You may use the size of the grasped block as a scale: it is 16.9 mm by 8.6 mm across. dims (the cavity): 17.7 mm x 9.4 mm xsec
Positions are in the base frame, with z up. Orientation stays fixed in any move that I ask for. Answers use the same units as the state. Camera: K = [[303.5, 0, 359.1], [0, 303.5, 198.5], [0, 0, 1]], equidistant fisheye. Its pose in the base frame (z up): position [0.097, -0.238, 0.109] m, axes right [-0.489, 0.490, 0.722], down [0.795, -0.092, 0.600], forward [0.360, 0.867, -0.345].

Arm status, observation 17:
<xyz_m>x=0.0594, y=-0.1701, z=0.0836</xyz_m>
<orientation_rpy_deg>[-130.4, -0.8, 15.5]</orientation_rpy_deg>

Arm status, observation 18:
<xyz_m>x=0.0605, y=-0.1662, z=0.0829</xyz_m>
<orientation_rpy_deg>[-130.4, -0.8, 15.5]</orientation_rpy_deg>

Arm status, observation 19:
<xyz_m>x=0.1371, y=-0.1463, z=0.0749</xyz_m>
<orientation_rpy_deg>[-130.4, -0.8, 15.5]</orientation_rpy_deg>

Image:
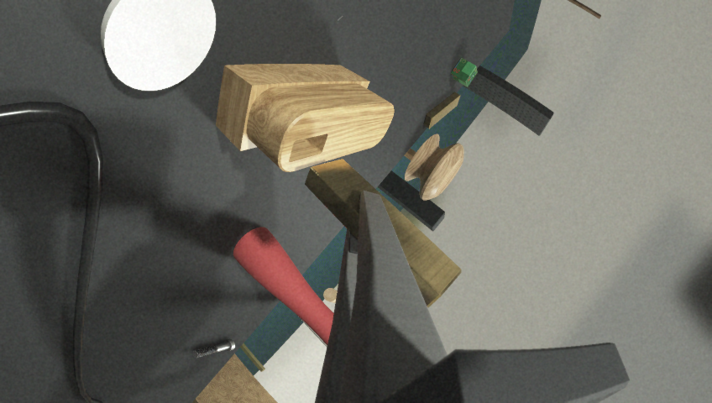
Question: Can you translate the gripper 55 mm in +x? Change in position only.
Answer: x=0.0550, y=0.0000, z=0.0000
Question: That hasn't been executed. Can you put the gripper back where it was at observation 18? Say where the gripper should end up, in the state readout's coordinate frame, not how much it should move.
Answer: x=0.0605, y=-0.1662, z=0.0829
